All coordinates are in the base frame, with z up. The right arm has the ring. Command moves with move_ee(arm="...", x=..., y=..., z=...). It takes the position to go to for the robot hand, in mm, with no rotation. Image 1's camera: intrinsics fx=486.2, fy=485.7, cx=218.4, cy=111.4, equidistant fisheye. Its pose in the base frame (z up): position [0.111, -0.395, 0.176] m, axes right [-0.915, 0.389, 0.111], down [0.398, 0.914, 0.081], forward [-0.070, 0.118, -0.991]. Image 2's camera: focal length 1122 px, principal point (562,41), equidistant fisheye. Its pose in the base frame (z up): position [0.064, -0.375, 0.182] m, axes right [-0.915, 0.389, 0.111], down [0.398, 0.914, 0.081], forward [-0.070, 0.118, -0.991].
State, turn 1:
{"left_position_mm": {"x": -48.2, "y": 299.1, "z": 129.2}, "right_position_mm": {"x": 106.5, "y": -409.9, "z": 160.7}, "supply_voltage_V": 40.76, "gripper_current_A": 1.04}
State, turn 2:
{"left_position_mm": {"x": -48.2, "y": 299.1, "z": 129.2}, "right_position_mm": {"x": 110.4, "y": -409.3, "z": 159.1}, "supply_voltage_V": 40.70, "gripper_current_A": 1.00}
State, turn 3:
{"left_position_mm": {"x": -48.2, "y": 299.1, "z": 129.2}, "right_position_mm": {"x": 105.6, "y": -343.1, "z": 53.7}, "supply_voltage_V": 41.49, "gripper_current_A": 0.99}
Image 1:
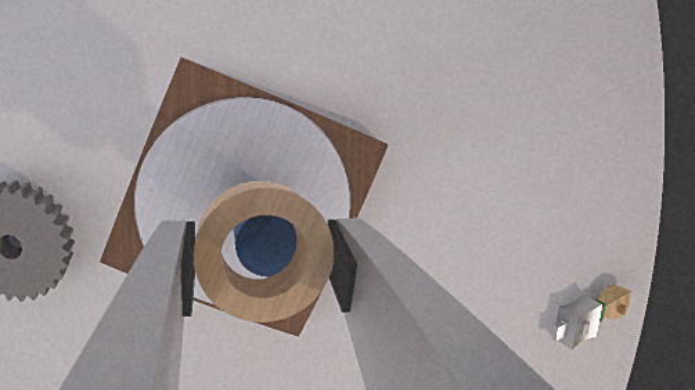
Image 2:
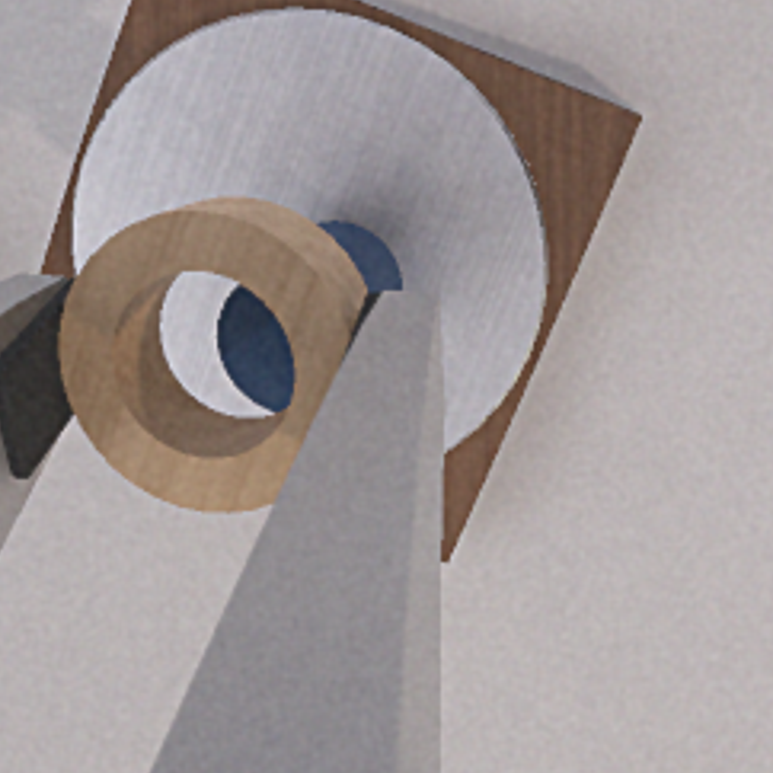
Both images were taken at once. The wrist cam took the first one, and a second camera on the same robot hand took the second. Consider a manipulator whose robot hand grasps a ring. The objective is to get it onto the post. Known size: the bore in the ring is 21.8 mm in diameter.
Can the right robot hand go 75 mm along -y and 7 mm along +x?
move_ee(arm="right", x=112.6, y=-418.1, z=53.7)
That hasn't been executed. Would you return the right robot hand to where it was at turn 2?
move_ee(arm="right", x=110.4, y=-409.3, z=159.1)
